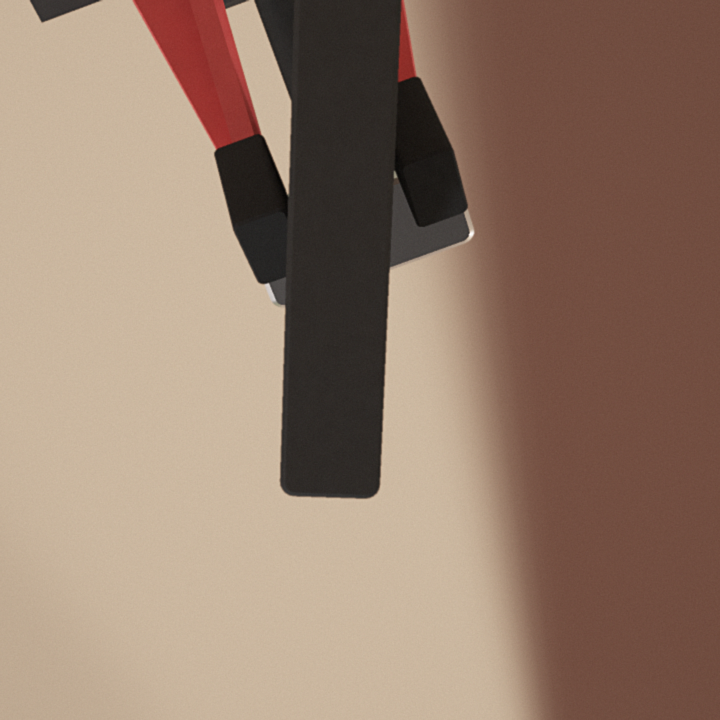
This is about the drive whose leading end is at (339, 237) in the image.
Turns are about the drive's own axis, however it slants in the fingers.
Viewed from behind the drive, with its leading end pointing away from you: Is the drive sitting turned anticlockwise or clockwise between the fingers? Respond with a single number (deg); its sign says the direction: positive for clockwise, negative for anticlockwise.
-22
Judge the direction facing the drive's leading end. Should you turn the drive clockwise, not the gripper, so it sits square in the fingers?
no
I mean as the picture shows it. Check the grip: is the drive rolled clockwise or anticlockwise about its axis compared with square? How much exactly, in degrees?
22° clockwise
